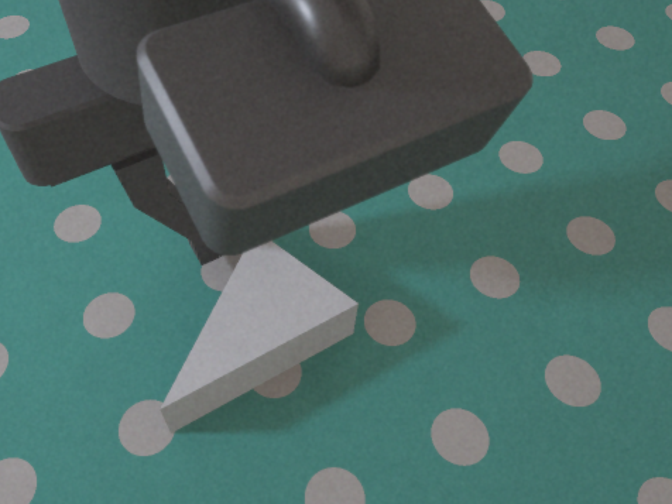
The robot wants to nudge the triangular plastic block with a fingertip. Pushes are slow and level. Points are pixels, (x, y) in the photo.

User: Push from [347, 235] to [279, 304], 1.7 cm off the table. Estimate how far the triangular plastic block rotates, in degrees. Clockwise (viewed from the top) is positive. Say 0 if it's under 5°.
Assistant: 0
